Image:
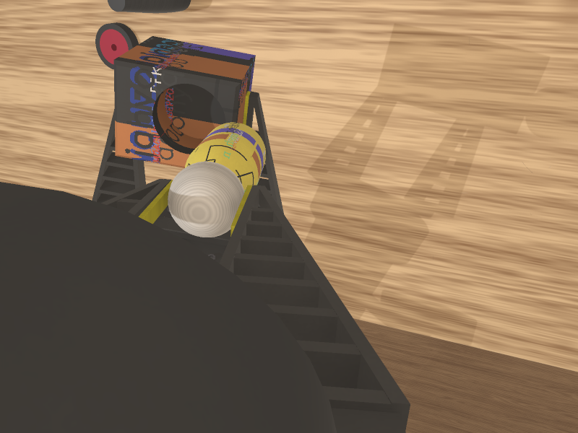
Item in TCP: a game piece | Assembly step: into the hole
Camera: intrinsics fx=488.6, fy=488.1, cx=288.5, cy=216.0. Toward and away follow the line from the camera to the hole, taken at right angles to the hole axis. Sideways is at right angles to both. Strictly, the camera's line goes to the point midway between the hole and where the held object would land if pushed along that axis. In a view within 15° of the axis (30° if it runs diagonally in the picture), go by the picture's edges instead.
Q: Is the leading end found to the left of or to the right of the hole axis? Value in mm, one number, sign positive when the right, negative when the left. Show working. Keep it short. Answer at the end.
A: Leading end at (234, 153), hole at (189, 120)
Gap along the axis ≈ 7.0 mm
Pushed straight in, it lands at (237, 147)
Its miss has a component of 55.1 px to the right
Scale that way ≈ 2.33 px/mm
Offset = 55.1 / 2.33 = 23.6 mm
Answer: 23.6
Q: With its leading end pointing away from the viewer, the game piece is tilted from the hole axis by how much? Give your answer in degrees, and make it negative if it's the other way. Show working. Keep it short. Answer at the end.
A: If it were straight, the game piece would be seen about 25° from end-on
It's seen about 17° from end-on
Its back end leans 25 - 17 = 8° toward the viewer, so its leading end points away from the viewer
Answer: 8
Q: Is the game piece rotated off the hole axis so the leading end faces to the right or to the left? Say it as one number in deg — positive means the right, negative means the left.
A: 4
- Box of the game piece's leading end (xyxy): [204, 123, 264, 182]
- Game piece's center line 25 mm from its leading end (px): (225, 169)
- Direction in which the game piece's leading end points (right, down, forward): [0.05, -0.37, 0.93]
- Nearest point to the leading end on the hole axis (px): (185, 126)
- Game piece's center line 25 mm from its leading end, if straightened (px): (224, 178)
